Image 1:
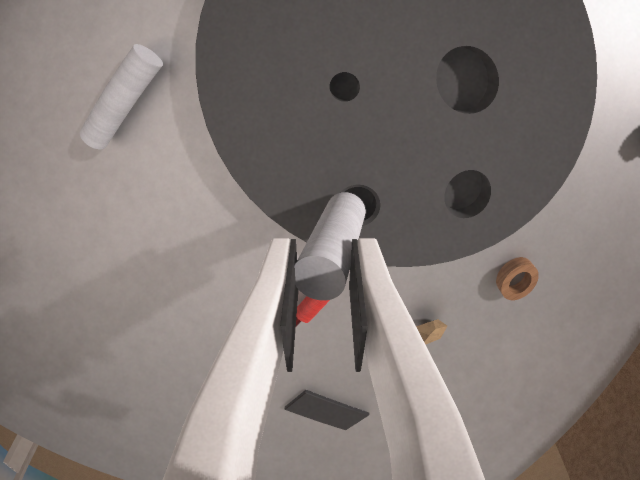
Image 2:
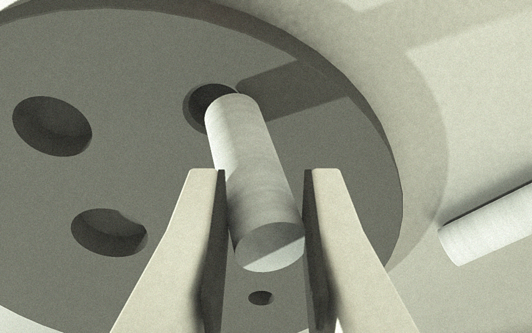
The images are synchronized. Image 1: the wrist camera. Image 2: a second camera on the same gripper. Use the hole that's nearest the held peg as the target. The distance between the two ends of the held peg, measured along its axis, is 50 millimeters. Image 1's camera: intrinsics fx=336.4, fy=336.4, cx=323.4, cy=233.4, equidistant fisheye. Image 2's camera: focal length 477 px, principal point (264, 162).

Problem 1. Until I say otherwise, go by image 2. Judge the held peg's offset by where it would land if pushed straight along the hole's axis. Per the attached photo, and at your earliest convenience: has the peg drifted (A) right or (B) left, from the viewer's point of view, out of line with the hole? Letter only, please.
A
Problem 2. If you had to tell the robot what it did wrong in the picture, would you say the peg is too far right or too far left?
I'd say it's too far right.
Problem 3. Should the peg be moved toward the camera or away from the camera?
away from the camera
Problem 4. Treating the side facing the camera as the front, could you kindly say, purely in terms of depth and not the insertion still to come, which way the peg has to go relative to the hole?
Toward the back
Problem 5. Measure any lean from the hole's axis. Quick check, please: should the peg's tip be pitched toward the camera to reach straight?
Yes
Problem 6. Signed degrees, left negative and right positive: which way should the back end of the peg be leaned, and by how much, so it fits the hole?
-12°
